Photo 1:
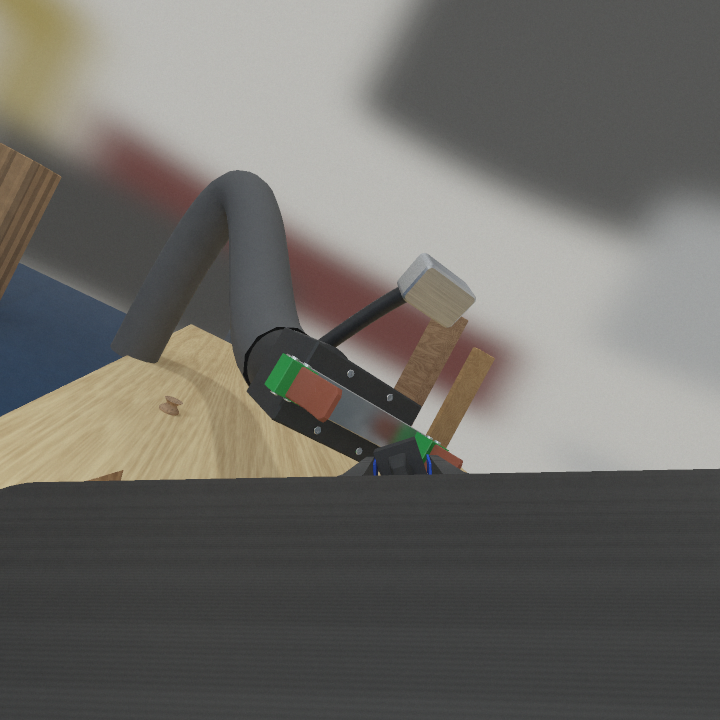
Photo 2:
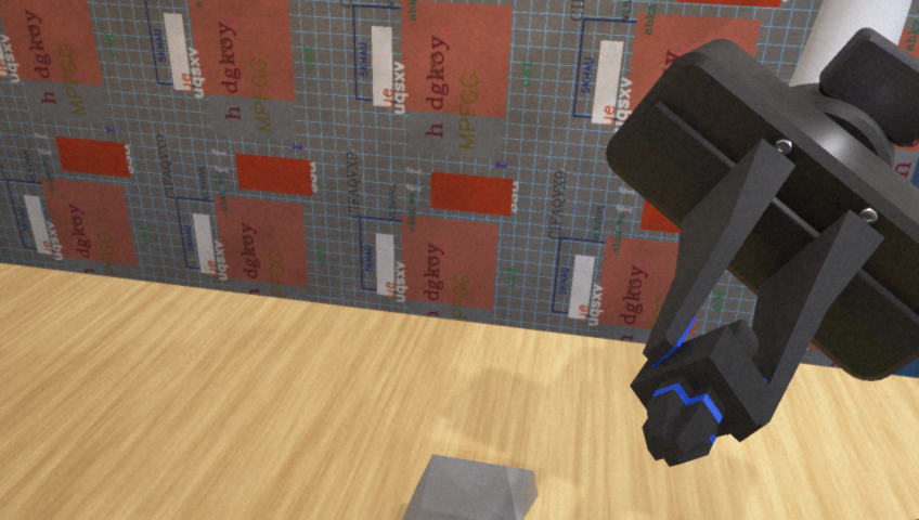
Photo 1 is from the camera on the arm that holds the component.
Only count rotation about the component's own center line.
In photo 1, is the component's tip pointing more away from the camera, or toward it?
away
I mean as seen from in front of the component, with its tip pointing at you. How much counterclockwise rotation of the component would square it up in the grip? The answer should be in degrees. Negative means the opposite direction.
16
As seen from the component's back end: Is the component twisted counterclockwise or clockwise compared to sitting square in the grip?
counterclockwise
